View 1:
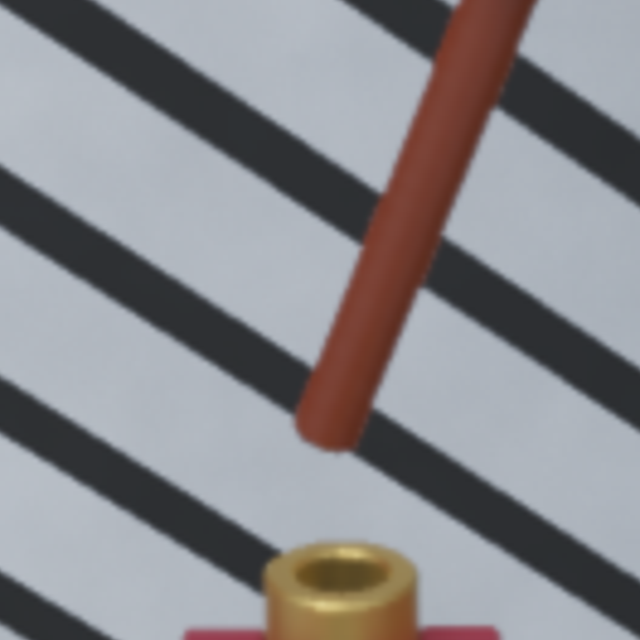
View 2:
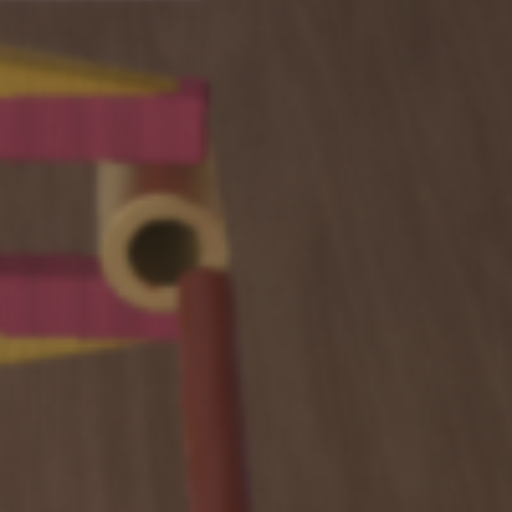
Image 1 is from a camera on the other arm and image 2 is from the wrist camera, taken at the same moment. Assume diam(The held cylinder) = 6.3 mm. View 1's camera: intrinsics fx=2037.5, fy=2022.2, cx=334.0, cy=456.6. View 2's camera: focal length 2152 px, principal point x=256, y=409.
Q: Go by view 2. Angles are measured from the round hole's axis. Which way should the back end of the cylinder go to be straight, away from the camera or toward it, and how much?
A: Toward the camera, 20 degrees.
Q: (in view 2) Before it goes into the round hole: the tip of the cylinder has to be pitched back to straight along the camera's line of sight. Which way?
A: Away from the lens
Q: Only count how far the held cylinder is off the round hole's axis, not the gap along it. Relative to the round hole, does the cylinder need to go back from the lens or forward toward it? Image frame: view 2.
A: Back from the lens, 1 mm.
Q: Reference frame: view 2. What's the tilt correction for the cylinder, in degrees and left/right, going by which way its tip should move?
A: 3° left
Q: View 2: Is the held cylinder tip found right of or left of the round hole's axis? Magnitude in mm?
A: 4 mm right
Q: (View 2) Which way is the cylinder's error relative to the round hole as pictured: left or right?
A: Right
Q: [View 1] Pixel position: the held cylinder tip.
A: x=322, y=440
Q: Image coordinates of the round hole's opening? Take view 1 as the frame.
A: x=341, y=570
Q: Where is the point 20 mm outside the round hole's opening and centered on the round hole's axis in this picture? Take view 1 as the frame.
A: x=341, y=368
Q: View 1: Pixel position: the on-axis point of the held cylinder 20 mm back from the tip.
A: x=400, y=244
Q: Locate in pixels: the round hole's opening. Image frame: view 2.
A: x=165, y=255
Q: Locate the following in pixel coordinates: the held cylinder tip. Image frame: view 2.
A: x=204, y=283
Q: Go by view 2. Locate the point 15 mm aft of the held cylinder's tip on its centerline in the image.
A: x=212, y=389
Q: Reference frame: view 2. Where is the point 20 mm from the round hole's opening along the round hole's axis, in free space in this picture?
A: x=174, y=334
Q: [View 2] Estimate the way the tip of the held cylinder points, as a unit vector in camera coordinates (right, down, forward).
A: [-0.07, -0.75, 0.66]
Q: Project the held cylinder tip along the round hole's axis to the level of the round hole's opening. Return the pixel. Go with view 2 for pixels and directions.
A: x=198, y=240
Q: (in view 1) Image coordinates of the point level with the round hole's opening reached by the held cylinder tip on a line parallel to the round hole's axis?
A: x=323, y=554
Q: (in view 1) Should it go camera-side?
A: Yes.
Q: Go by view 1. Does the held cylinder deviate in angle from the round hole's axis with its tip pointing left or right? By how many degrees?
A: 21 degrees left
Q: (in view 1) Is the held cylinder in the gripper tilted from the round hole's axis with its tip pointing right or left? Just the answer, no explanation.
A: left
